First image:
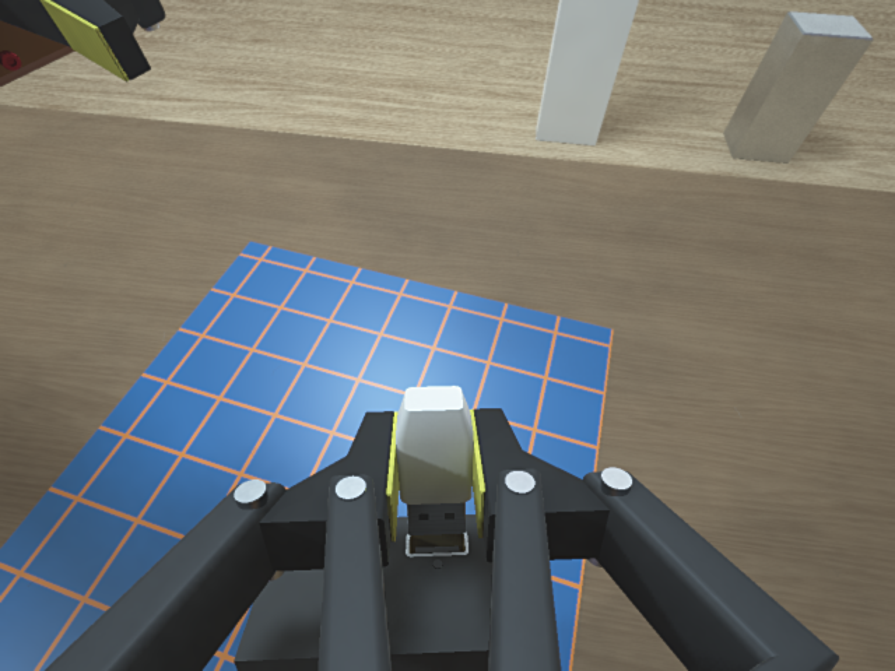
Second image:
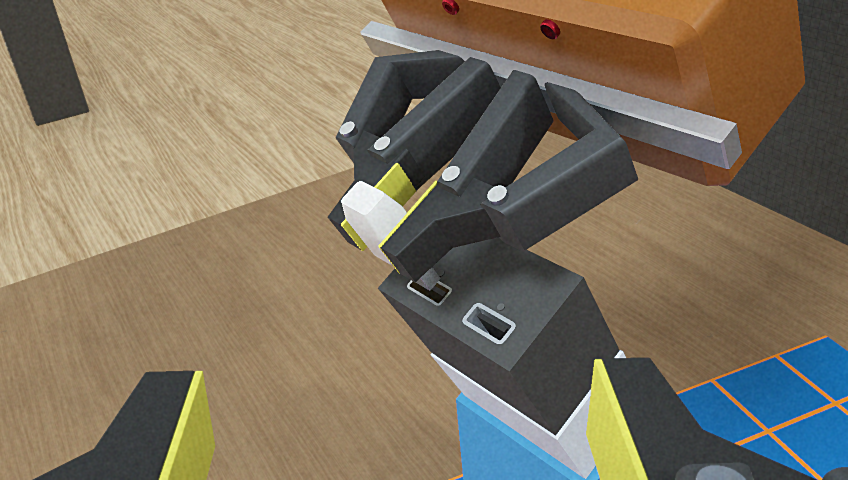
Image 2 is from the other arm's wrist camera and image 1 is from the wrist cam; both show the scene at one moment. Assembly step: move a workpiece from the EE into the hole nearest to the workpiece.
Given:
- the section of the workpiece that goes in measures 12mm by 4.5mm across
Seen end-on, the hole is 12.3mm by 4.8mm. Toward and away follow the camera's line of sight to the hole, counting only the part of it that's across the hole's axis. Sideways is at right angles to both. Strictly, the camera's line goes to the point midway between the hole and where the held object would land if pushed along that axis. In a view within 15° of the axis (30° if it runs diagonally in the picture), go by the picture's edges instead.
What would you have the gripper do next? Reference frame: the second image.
It's lined up and straight, so push it straight in.
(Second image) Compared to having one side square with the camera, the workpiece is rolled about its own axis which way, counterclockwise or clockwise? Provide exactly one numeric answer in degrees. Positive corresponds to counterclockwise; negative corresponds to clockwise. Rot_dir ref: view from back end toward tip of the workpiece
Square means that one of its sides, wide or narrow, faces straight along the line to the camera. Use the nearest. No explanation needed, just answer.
17.3
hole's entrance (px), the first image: [437, 543]
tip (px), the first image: [436, 526]
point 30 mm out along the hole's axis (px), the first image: [435, 438]
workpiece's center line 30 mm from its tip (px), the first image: [434, 414]
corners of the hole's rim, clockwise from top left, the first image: [409, 535], [464, 533], [465, 552], [408, 554]
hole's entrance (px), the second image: [429, 288]
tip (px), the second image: [420, 276]
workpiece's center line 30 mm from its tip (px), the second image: [369, 207]
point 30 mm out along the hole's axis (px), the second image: [379, 222]
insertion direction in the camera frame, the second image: [0.41, 0.58, 0.70]
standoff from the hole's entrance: 5.7 mm
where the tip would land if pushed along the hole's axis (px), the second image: [429, 287]
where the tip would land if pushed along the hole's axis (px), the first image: [437, 544]
